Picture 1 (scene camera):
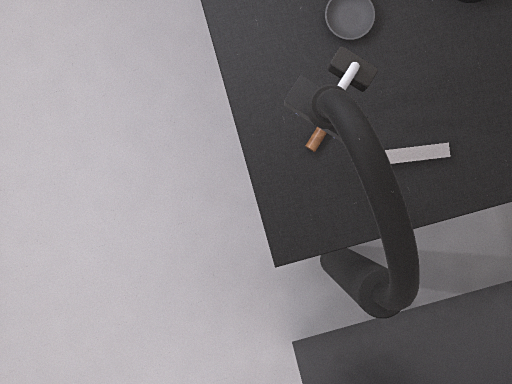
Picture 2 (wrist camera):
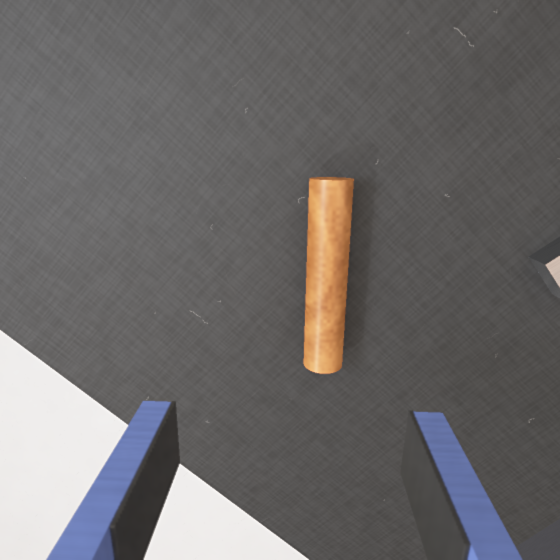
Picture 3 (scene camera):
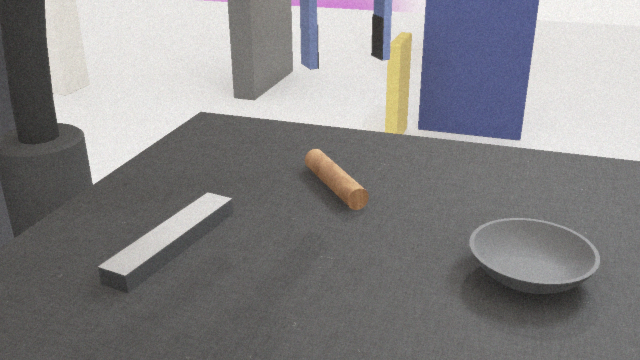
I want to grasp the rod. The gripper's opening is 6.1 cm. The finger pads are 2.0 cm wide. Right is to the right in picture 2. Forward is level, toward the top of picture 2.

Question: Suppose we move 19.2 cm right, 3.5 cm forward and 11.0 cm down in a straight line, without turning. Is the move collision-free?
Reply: No
